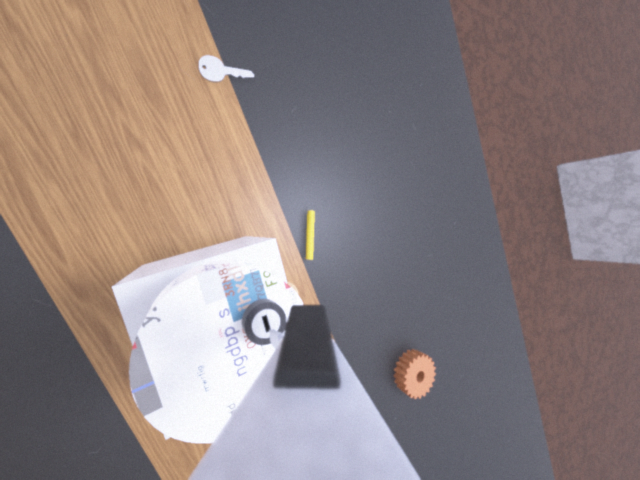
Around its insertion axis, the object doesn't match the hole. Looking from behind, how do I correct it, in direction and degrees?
Counter-clockwise by 16°

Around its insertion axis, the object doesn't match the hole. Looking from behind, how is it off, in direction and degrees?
Clockwise by 16°

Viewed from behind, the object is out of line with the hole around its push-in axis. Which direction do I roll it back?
Counterclockwise
